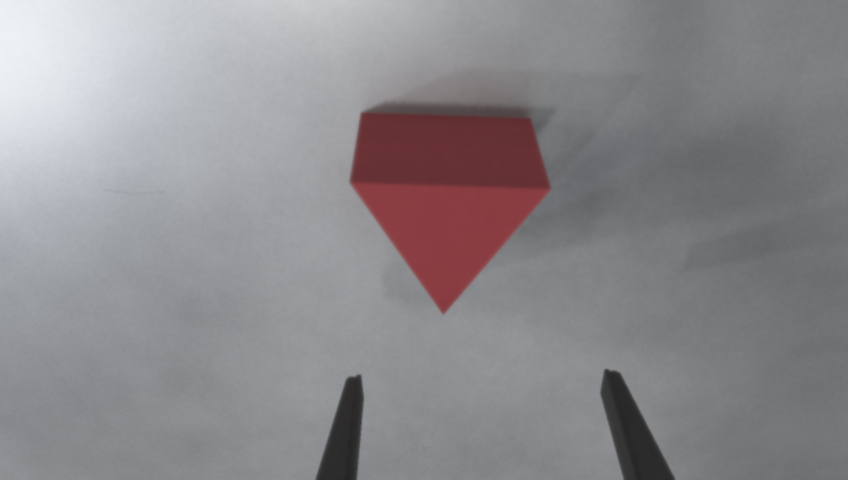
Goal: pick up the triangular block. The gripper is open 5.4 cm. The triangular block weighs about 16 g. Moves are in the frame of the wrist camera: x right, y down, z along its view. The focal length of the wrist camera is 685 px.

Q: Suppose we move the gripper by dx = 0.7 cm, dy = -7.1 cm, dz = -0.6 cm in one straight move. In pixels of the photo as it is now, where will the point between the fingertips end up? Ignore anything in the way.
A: (517, 62)

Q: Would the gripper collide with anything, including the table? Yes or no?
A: Yes

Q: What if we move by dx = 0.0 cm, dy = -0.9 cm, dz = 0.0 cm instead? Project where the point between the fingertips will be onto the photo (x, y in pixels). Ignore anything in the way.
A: (482, 345)
